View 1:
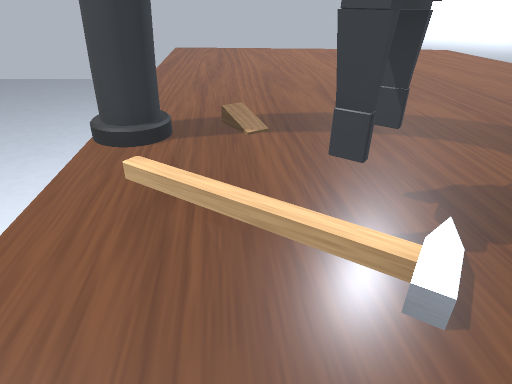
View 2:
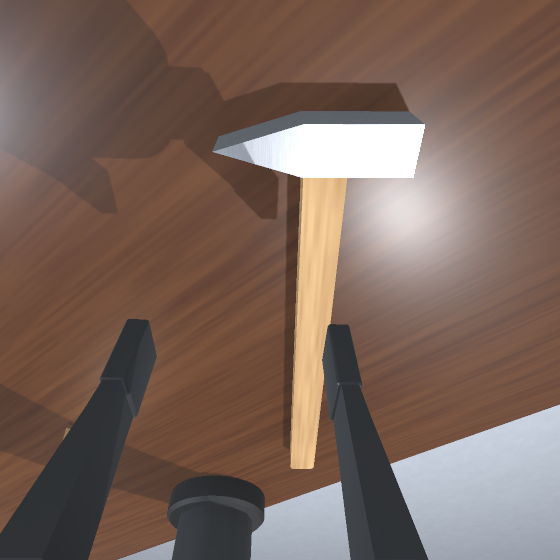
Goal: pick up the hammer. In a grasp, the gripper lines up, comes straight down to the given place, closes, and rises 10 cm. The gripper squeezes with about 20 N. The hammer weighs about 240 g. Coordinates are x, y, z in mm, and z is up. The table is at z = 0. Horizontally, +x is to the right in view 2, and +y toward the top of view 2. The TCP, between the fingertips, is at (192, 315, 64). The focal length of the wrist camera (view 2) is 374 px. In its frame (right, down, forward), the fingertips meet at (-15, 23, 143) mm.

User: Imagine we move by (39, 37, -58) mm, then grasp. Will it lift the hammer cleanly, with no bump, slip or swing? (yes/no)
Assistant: yes

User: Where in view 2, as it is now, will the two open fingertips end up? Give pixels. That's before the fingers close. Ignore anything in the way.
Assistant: (260, 186) and (404, 191)

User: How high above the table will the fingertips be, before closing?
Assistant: 6 mm
